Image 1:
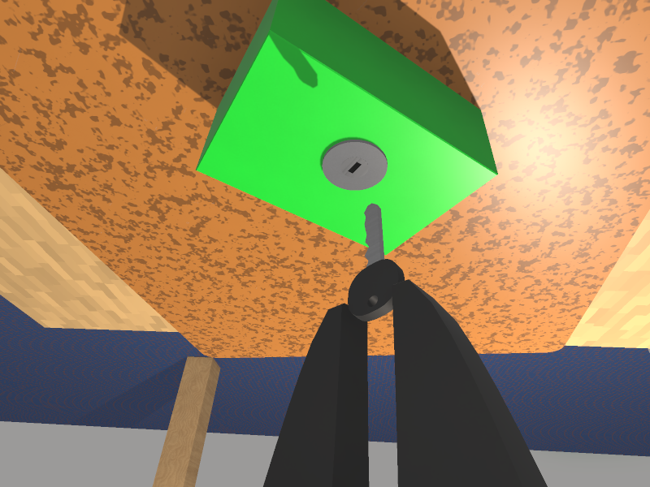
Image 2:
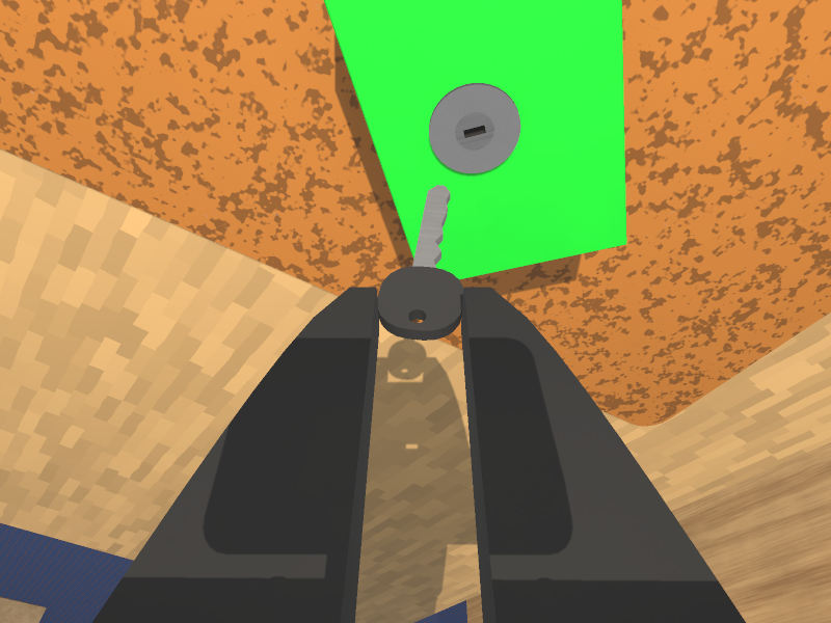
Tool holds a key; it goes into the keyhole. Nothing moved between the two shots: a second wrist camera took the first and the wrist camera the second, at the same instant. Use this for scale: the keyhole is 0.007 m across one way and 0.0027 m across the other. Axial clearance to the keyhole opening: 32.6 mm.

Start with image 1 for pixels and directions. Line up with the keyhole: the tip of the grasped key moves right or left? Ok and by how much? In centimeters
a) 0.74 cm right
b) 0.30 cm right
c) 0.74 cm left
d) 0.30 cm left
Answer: c
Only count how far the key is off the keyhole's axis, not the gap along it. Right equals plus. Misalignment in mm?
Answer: 7.4 mm
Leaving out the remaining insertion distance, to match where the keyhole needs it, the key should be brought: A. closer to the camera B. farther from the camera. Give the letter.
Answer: B
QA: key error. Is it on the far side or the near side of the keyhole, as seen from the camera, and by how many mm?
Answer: Near side, 9.7 mm
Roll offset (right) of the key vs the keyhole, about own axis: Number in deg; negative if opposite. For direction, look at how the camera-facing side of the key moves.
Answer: 15
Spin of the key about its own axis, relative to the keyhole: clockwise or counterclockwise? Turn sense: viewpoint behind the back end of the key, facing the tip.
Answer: Clockwise
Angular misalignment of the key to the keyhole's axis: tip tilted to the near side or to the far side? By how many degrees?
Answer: 11° to the far side
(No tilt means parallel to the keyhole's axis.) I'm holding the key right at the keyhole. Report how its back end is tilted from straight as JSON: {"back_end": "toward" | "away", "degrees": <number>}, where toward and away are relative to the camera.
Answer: {"back_end": "toward", "degrees": 11}
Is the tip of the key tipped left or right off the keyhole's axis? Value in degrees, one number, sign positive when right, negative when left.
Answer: -1
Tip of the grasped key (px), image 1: [371, 206]
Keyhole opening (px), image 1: [354, 167]
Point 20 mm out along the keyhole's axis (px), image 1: [353, 199]
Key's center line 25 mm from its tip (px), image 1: [373, 249]
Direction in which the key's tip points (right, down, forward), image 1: [0.06, -0.67, 0.74]
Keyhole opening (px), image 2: [474, 131]
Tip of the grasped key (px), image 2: [440, 188]
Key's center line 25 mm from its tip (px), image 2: [430, 248]
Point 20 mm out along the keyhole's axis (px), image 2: [479, 159]
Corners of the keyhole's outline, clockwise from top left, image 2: [463, 130], [484, 124], [486, 132], [465, 138]
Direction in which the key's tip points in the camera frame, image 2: [0.14, -0.76, 0.64]
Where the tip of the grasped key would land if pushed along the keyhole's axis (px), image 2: [438, 140]
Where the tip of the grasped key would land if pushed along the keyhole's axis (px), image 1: [371, 151]
